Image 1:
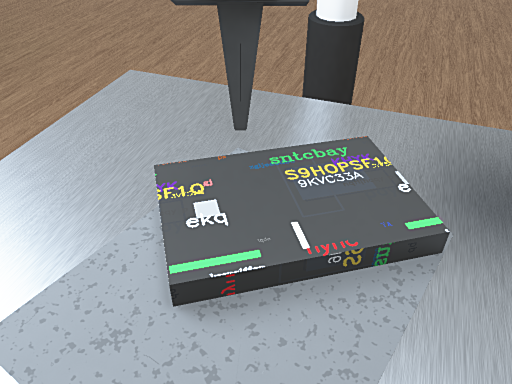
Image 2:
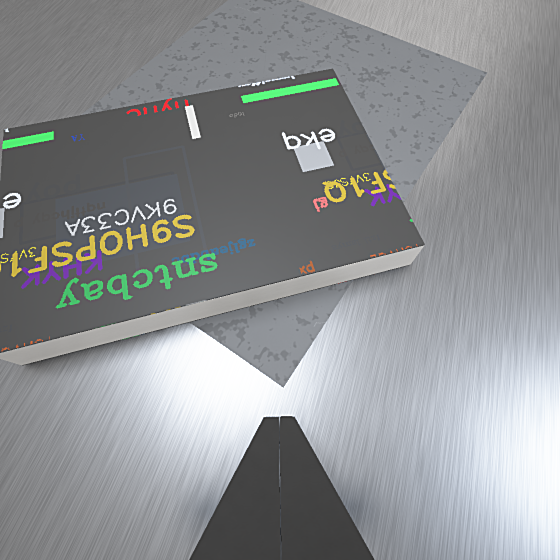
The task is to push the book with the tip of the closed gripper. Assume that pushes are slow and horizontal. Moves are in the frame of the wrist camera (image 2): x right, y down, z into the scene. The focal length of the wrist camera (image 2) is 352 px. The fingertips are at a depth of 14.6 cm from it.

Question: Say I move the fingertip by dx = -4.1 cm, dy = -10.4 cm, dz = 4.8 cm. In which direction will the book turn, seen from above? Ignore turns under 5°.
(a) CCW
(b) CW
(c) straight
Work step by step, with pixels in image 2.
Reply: The push goes from (279, 420) to (204, 197).
In image 2, it goes mostly up.
The center of mass is at (200, 195).
The push's line passes through the center of mass.
Pushing up, through the center of mass, slides it with almost no turn.
Answer: c

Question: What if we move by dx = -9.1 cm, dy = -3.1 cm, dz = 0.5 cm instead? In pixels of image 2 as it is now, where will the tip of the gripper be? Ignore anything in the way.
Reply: (68, 343)

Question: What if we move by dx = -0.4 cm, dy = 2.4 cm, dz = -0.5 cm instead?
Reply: (268, 485)

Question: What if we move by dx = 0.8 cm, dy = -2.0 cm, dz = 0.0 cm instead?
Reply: (298, 372)

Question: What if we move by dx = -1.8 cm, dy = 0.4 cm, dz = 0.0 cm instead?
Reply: (235, 429)

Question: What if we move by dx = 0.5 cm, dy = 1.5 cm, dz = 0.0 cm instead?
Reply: (290, 455)
